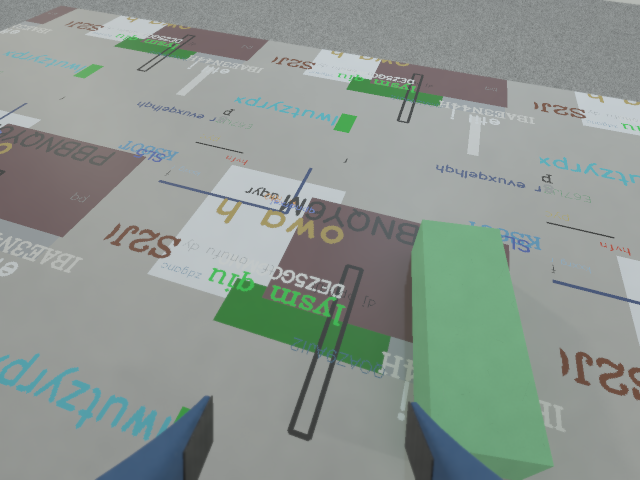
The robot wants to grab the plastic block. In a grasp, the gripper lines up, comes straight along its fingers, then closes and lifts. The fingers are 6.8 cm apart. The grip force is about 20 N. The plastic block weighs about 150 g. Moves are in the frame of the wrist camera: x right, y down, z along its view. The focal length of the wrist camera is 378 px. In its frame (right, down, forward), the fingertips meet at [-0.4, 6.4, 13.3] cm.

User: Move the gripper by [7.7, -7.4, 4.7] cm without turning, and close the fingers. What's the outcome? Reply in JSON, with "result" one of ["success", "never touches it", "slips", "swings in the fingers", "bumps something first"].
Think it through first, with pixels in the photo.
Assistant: Open fingertips: [403, 216] and [545, 221]
Their height above the table: 6.2 cm
Way in: clear.
Between the pads: nothing. They close 3.2 cm to the side of it.
Answer: {"result": "never touches it"}

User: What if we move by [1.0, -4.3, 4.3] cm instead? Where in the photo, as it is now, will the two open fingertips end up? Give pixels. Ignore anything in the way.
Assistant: [260, 282] and [405, 287]

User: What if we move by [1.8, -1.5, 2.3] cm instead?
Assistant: [273, 355] and [437, 361]

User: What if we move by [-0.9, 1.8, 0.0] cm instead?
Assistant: [188, 469] and [381, 475]
